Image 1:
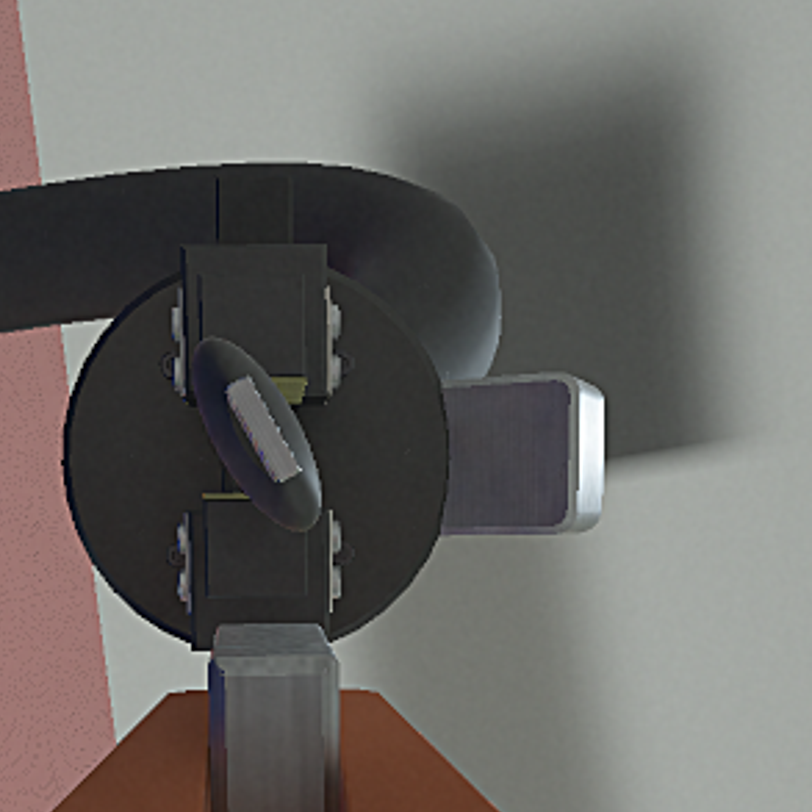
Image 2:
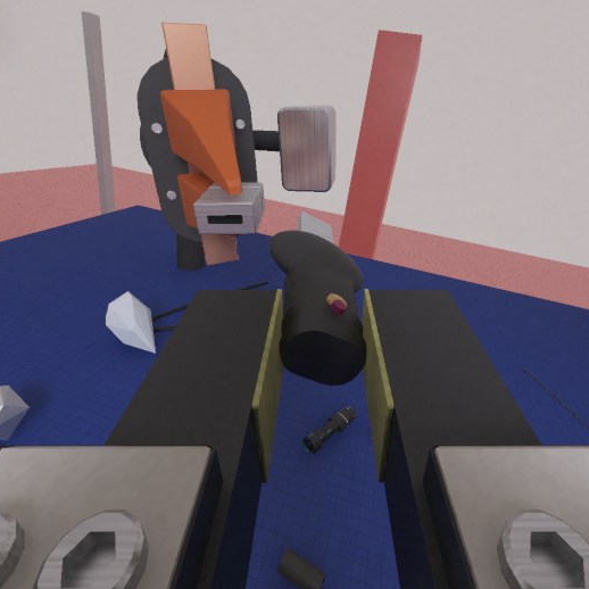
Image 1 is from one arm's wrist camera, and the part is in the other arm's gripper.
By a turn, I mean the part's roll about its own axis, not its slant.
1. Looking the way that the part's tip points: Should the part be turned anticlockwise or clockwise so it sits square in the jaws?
anticlockwise

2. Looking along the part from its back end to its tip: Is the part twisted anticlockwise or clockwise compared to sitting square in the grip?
clockwise
